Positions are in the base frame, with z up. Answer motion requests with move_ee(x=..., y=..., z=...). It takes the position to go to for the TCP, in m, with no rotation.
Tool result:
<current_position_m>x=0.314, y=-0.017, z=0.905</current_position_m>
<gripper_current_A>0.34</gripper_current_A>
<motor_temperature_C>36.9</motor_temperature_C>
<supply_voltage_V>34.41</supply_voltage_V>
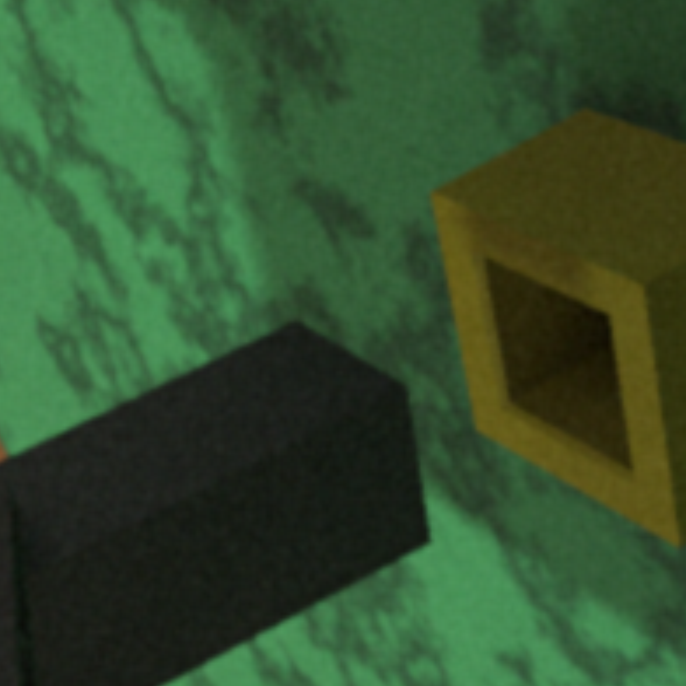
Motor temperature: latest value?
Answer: 36.9 C

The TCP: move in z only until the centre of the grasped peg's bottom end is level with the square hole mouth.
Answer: move_ee(x=0.314, y=-0.017, z=0.881)
